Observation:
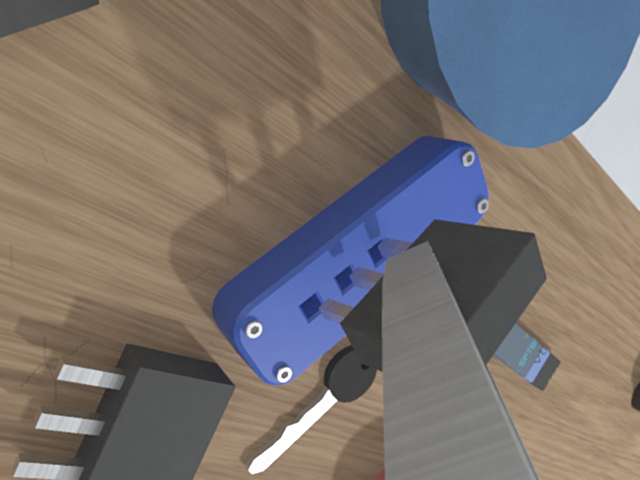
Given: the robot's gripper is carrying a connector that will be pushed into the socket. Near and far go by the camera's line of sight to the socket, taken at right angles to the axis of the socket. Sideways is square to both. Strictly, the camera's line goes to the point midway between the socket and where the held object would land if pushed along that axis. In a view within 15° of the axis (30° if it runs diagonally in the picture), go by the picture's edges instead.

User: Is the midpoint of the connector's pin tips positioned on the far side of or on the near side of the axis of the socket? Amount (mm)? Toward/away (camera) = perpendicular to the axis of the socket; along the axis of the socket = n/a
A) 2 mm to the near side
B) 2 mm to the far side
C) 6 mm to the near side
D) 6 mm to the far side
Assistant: A
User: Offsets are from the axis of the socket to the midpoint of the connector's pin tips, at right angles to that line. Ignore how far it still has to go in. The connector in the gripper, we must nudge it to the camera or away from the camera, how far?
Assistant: Away from the camera, 2 mm.
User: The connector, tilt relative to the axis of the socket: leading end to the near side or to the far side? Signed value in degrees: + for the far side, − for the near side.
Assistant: -4
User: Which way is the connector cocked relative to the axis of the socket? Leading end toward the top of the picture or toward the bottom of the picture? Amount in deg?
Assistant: 10° down
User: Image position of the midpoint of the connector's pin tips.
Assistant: [356, 276]
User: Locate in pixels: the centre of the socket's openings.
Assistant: [347, 279]
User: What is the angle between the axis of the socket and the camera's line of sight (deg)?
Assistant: 40
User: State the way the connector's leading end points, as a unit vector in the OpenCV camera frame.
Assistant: [-0.65, -0.14, 0.75]
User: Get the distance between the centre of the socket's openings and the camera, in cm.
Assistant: 14.6 cm
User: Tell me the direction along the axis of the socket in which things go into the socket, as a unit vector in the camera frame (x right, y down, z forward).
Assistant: [-0.52, -0.27, 0.81]
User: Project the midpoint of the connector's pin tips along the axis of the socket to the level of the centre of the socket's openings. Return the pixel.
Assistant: [345, 270]
